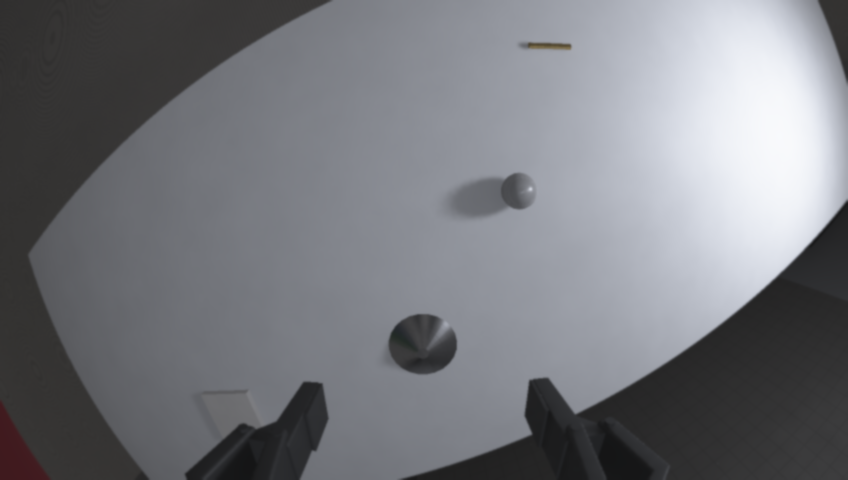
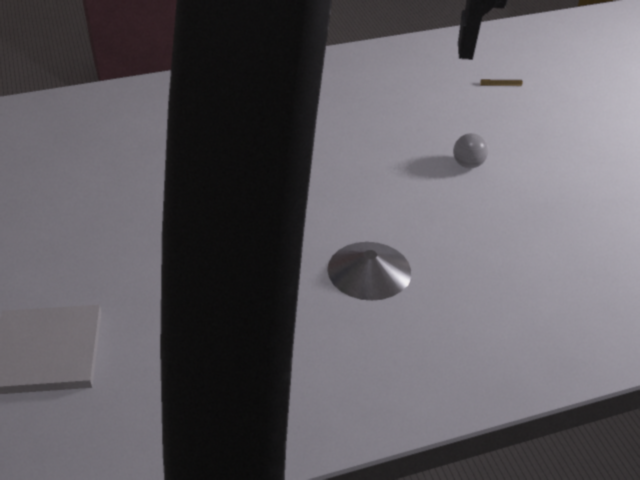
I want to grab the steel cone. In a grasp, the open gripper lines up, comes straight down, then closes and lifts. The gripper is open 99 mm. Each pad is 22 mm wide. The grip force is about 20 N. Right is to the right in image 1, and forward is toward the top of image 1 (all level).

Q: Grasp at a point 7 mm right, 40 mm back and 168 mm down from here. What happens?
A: It slips out of the fingers as they lift.
